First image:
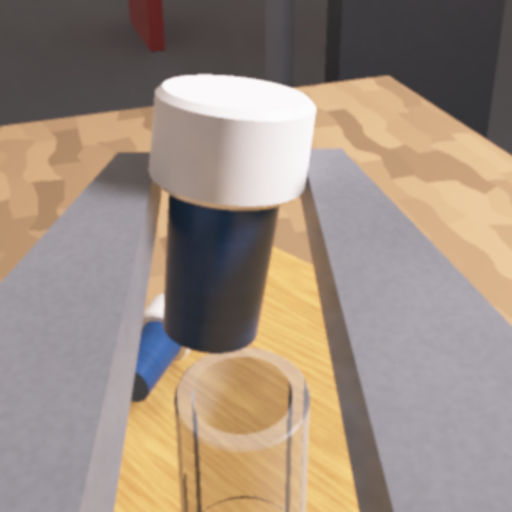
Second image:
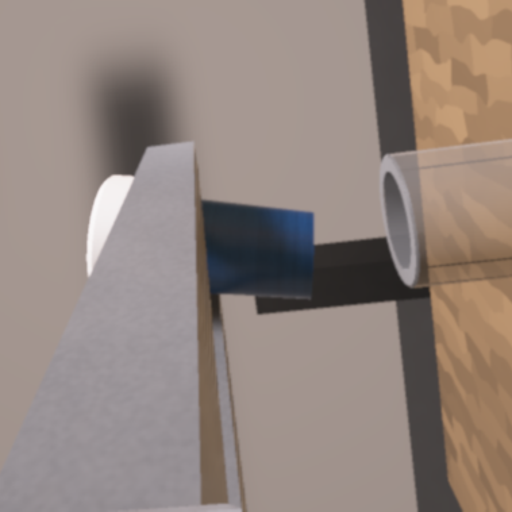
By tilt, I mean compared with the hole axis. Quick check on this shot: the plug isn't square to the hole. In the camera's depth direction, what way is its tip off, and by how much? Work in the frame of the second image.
Toward the camera, 2°
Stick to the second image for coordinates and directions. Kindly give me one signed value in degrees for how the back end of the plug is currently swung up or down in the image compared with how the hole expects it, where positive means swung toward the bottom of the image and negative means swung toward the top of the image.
-11°
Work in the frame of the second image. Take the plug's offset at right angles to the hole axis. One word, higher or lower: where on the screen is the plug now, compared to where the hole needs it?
lower
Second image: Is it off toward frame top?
No
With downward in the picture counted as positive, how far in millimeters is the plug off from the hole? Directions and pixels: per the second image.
+4.1 mm
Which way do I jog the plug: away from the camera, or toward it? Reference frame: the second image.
toward
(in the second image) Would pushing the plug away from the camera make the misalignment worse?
Yes
